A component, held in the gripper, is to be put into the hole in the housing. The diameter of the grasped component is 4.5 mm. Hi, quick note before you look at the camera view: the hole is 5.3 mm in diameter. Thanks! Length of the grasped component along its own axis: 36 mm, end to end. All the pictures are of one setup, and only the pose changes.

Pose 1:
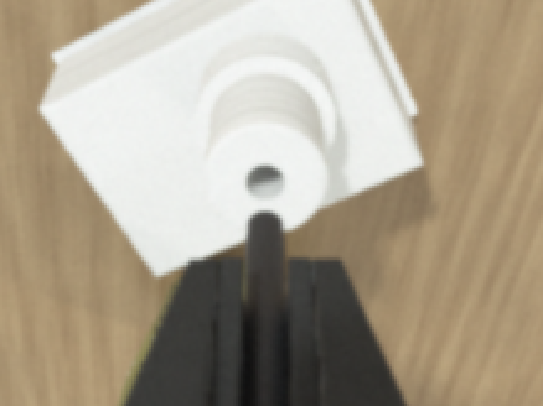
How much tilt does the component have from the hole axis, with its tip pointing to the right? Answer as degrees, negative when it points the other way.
0
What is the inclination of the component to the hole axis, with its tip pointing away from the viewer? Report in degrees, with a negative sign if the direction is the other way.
0
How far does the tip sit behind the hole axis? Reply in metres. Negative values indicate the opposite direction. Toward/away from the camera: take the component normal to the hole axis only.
0.000
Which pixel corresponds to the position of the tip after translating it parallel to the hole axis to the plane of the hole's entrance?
(265, 182)
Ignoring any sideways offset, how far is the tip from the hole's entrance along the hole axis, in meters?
0.010 m

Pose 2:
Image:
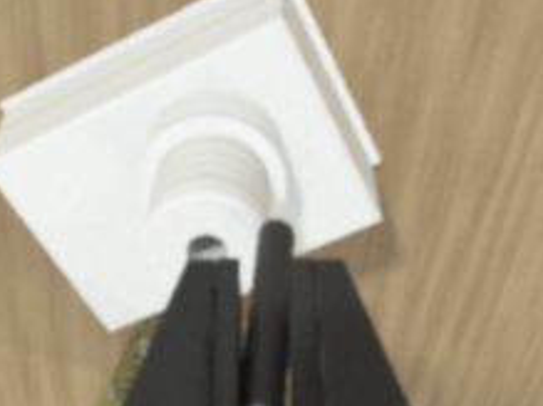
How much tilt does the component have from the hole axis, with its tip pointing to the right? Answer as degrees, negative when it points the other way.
+3
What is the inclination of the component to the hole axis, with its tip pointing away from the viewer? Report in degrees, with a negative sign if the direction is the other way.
+4
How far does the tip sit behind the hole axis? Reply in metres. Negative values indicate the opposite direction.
-0.003
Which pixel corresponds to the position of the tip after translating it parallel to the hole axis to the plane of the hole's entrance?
(276, 233)
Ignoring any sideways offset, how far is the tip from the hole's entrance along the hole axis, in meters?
0.000 m

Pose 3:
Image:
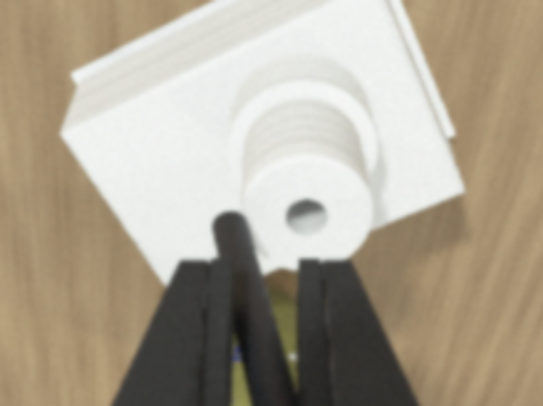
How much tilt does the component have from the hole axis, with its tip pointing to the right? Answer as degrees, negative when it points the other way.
-9
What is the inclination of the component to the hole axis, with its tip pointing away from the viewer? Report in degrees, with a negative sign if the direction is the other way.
-1
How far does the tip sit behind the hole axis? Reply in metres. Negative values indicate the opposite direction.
+0.001
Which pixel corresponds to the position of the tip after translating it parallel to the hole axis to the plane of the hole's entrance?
(229, 221)
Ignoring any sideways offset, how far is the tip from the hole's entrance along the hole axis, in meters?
0.001 m

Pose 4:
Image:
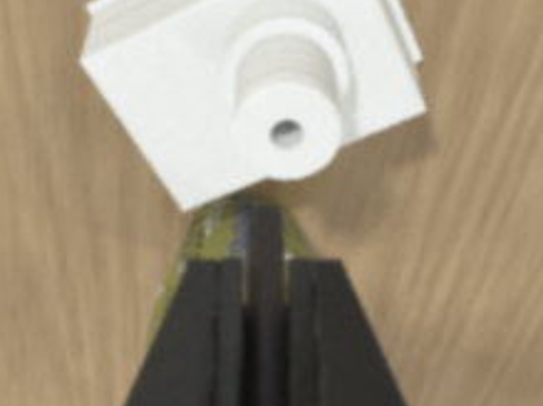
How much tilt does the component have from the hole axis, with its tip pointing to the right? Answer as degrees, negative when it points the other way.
0
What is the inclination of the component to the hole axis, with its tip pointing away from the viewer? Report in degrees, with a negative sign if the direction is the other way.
+3
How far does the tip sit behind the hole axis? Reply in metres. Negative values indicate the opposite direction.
-0.007
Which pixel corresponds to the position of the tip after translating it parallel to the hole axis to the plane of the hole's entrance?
(264, 95)
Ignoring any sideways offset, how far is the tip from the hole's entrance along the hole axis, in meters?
0.029 m

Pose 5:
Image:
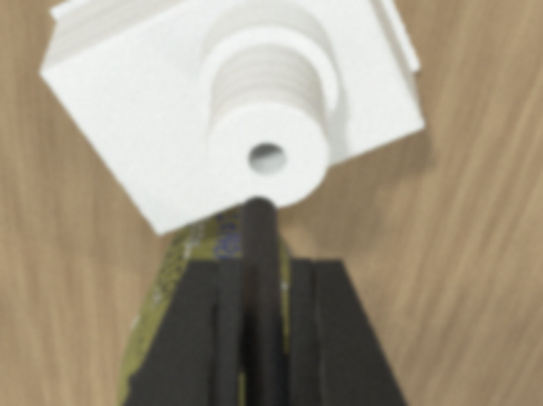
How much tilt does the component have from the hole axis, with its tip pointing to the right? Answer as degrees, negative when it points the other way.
-2
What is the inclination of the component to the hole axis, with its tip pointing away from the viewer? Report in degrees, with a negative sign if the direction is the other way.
-1
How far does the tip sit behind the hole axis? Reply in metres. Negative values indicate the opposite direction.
-0.002
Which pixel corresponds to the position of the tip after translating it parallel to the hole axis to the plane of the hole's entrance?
(258, 148)
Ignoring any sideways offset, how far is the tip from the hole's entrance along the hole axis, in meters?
0.013 m

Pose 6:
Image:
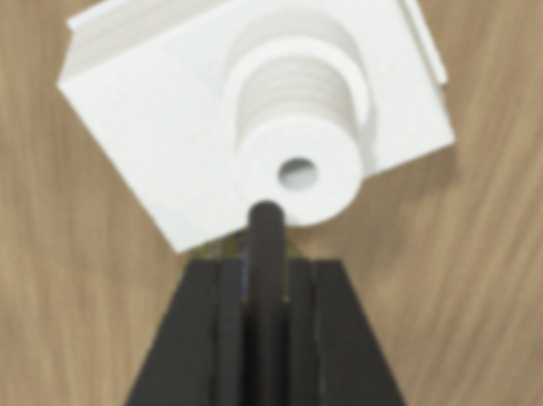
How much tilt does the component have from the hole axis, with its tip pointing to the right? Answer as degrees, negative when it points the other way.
0
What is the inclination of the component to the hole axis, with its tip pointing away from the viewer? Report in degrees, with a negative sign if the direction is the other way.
0
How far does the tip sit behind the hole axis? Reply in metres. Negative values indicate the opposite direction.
+0.001
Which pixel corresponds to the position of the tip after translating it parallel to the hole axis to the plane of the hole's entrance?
(266, 180)
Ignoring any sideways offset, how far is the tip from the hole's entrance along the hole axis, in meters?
0.007 m

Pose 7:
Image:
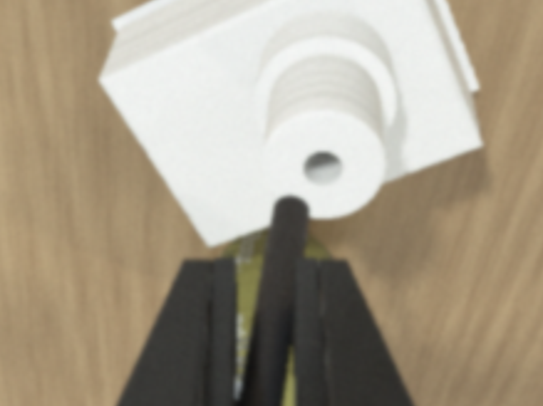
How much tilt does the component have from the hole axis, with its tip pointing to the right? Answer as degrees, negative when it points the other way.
+3
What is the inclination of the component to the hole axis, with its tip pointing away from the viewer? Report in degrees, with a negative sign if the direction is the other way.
-4
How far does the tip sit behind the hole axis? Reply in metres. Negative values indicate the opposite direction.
-0.002
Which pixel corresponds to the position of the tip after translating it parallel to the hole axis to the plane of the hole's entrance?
(295, 156)
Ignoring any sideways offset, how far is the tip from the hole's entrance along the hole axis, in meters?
0.011 m

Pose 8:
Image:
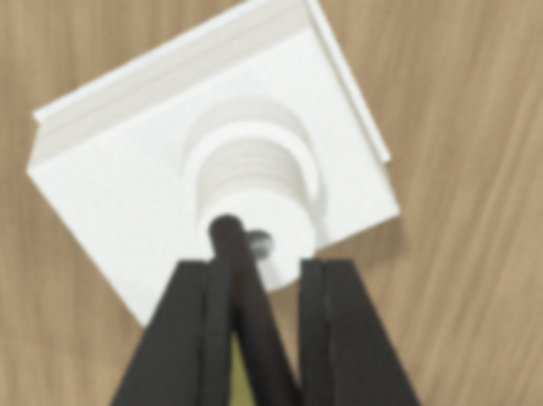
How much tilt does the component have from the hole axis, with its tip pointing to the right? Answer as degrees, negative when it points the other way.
-7
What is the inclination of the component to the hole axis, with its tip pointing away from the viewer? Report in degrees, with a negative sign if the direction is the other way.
0
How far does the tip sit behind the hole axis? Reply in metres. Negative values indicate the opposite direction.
-0.009
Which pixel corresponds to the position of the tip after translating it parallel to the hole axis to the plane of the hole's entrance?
(223, 189)
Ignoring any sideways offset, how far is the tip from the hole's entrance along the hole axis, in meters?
0.009 m
